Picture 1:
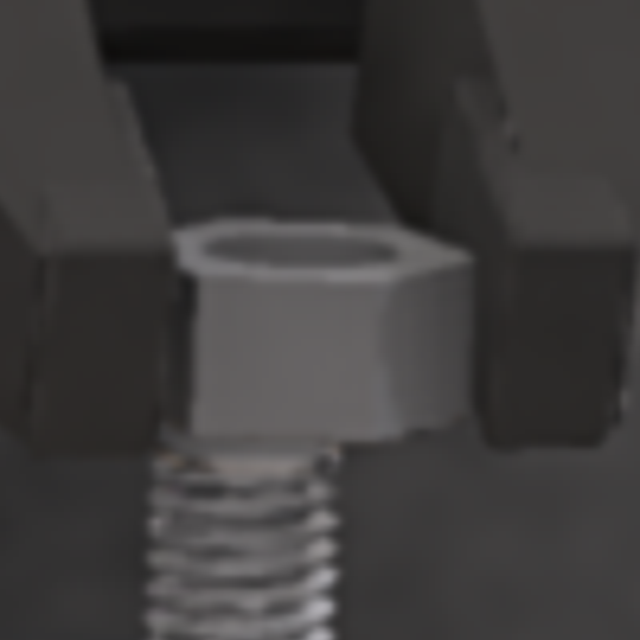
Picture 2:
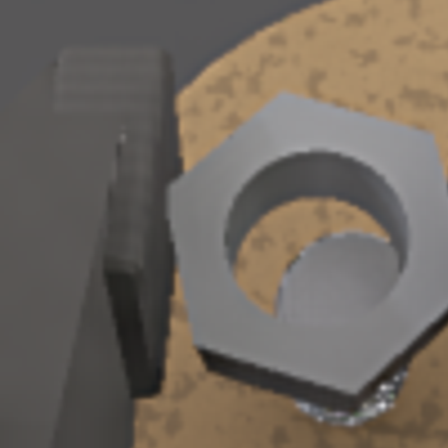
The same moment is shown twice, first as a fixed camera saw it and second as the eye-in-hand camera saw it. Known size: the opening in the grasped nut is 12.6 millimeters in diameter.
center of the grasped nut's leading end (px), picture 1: (294, 412)
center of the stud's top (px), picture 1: (246, 438)
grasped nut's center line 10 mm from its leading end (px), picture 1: (300, 253)
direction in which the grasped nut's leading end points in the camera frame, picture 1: [-0.04, 1.00, 0.09]
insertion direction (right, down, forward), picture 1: [-0.05, 0.99, 0.12]
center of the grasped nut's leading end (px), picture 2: (317, 276)
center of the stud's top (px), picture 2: (352, 299)
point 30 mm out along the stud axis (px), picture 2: (369, 143)
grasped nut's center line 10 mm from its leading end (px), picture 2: (317, 237)
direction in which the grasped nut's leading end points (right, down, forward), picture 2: [0.01, 0.43, 0.90]
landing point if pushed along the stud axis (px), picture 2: (317, 283)
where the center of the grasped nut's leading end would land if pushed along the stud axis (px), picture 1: (293, 442)
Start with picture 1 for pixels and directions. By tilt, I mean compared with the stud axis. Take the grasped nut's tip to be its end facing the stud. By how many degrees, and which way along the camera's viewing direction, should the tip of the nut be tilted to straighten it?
2.1° away from the camera
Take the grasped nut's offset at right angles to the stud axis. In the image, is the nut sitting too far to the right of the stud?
Yes
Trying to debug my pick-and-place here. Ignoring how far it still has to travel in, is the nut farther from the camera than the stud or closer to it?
Closer
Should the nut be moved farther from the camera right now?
Yes
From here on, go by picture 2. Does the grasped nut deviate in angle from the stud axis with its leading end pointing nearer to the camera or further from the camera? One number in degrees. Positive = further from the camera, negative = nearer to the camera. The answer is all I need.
2.1
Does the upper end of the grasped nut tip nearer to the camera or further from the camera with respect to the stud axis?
nearer
